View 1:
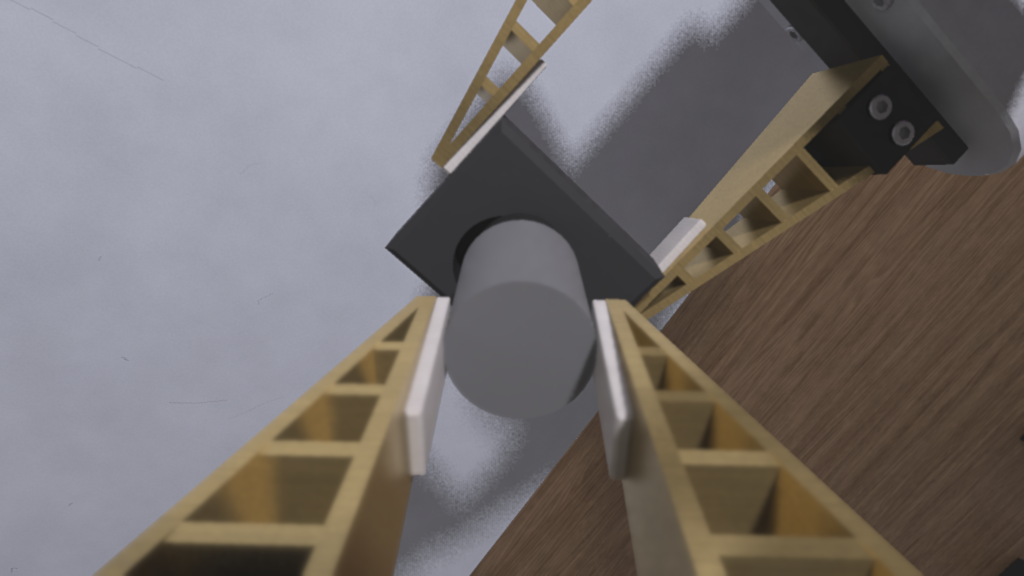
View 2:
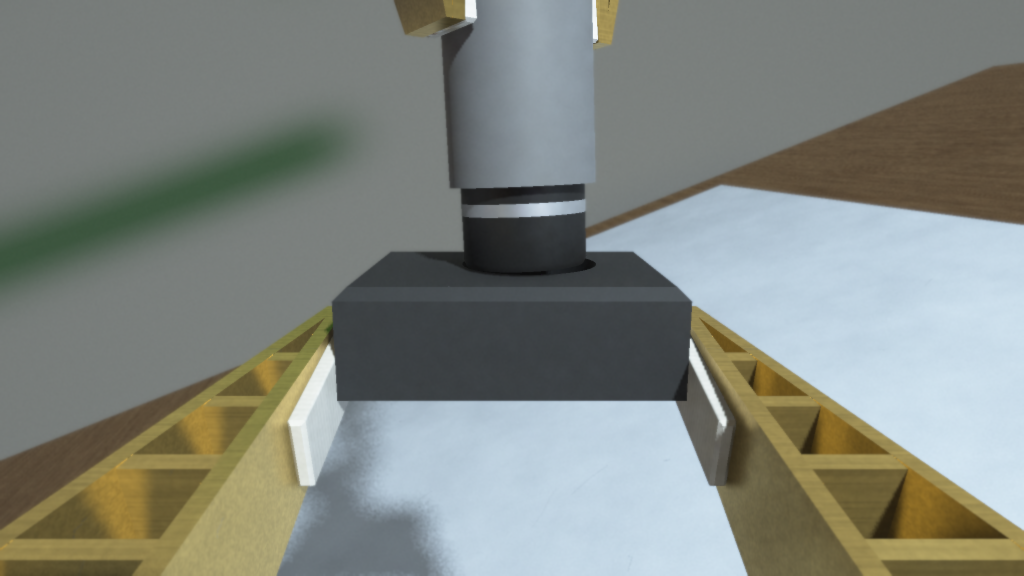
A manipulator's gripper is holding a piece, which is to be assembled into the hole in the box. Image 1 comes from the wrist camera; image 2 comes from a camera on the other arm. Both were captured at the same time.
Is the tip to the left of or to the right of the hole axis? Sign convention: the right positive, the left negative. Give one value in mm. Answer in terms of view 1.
+3.2

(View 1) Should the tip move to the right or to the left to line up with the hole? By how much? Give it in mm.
Left, 3.2 mm

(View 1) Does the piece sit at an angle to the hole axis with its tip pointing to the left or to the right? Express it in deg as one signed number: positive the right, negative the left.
-1

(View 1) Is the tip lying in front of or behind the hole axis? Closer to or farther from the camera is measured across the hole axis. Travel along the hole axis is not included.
In front

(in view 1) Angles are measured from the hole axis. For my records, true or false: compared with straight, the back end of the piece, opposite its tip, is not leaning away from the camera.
False
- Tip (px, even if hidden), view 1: (519, 256)
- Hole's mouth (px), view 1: (504, 266)
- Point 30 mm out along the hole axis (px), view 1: (498, 317)
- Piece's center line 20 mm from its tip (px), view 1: (520, 291)
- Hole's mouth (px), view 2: (529, 262)
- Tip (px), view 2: (525, 263)
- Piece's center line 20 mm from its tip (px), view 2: (520, 137)
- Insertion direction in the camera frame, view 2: [0.00, 0.98, 0.20]
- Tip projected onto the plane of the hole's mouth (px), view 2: (525, 267)
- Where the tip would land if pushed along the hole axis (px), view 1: (520, 255)
